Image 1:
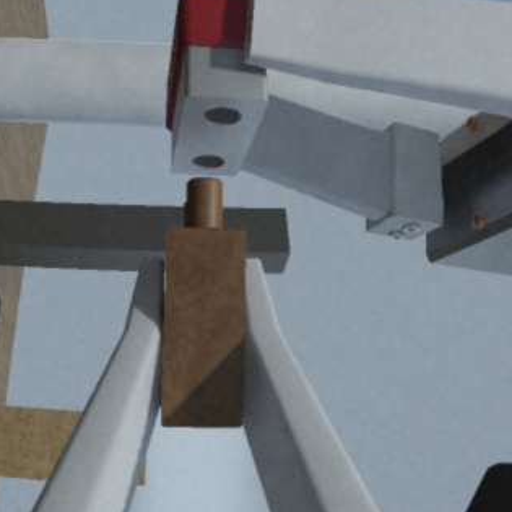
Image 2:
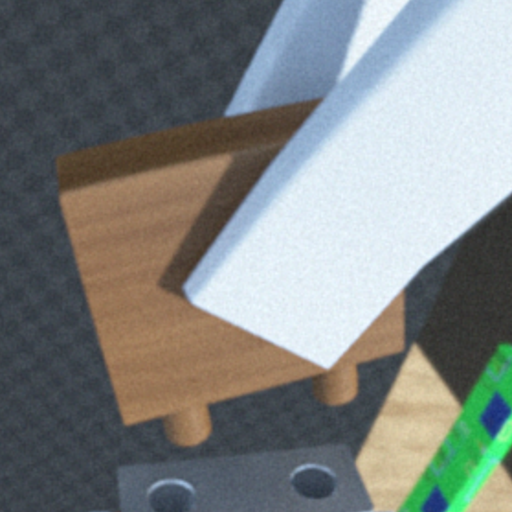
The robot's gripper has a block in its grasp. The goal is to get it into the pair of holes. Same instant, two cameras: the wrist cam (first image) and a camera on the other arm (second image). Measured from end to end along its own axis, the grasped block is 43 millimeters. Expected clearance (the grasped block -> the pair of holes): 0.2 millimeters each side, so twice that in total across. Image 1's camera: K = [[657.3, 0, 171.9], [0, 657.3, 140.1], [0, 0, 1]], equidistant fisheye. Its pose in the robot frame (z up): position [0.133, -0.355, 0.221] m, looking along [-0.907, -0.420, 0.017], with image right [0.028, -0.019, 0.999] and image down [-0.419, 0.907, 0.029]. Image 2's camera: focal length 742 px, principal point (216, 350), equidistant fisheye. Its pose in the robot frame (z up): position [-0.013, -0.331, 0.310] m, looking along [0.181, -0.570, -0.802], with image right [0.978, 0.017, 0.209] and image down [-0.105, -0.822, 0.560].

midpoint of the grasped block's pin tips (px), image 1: (201, 191)
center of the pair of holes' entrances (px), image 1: (214, 141)
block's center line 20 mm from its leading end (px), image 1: (199, 293)
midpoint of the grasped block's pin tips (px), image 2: (263, 413)
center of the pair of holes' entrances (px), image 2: (243, 489)
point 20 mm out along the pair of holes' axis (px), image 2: (249, 386)
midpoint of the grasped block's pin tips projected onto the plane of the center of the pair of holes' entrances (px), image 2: (258, 474)
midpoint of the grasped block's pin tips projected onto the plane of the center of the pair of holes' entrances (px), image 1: (201, 134)
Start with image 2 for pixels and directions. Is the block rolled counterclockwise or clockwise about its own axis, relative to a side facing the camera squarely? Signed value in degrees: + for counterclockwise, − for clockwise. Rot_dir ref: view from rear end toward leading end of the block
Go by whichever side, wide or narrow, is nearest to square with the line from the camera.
10.4
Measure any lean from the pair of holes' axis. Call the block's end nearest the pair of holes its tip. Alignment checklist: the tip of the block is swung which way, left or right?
right
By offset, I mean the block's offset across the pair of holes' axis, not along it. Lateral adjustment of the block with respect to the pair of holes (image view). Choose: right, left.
Left
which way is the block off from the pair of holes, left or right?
right
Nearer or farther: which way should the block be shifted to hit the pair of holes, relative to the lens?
Nearer
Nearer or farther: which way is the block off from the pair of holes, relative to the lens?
Farther
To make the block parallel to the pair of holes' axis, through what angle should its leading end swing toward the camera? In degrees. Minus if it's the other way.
2.4
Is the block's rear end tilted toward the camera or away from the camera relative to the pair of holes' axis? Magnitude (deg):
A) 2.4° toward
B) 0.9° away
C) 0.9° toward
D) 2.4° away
A
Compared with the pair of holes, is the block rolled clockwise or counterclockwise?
counterclockwise
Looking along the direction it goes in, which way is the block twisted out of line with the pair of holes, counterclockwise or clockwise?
It's twisted 3.5° counterclockwise out of line.
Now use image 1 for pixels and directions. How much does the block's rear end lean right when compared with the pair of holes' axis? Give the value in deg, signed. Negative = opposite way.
-1.2
